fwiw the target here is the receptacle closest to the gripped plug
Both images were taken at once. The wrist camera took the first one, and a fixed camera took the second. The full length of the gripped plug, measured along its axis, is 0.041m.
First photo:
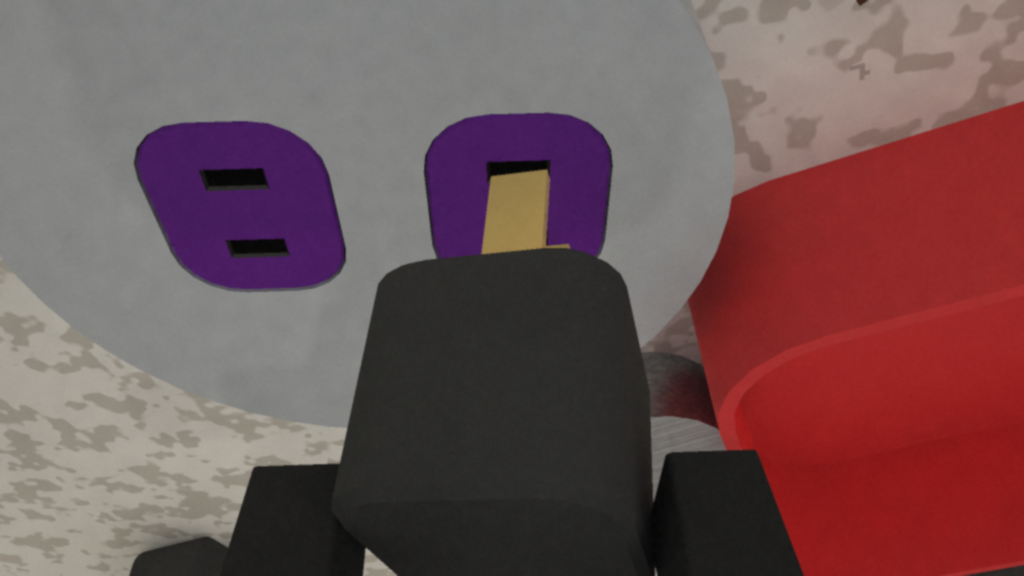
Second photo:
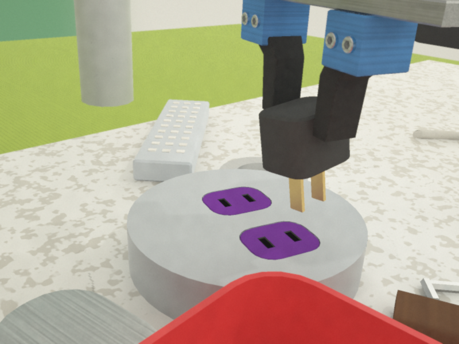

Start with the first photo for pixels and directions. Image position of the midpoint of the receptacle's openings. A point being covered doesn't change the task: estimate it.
(518, 207)
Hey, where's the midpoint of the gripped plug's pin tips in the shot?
(533, 213)
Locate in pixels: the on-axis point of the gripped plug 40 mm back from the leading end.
(506, 559)
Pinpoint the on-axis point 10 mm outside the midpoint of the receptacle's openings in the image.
(521, 259)
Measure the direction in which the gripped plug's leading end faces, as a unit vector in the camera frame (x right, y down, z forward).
[0.07, -0.81, 0.59]
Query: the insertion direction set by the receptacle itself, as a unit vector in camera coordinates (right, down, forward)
[-0.03, -0.74, 0.67]
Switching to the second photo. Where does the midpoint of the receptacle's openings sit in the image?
(279, 239)
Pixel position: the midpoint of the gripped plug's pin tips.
(308, 204)
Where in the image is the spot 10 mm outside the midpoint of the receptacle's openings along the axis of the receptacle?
(281, 217)
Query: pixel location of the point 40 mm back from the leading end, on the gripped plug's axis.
(303, 108)
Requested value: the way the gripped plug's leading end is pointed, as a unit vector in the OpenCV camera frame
[0.10, 0.93, 0.36]
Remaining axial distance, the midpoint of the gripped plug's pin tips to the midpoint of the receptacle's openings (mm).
14.0 mm
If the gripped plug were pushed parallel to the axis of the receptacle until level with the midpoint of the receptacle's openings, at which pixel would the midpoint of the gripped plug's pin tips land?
(304, 234)
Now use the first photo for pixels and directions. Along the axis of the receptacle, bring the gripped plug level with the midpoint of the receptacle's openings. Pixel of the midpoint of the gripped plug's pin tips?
(527, 139)
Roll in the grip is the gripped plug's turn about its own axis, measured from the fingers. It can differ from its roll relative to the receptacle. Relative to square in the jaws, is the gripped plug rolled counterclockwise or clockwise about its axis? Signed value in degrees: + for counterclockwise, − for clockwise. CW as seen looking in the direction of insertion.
14
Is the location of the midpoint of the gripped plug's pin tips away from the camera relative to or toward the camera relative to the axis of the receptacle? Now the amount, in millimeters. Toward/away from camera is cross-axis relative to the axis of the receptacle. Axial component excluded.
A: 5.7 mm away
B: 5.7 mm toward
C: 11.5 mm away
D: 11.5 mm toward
D
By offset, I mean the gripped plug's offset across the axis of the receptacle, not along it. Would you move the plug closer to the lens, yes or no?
No
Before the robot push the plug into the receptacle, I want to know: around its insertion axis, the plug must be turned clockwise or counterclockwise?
Clockwise
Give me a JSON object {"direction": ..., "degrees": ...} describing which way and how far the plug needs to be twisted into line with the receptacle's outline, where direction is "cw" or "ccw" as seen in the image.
{"direction": "cw", "degrees": 13}
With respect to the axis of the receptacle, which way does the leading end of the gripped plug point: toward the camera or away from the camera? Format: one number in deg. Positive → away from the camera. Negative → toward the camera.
-6
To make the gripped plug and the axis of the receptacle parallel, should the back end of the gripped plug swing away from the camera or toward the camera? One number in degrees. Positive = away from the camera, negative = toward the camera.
-6
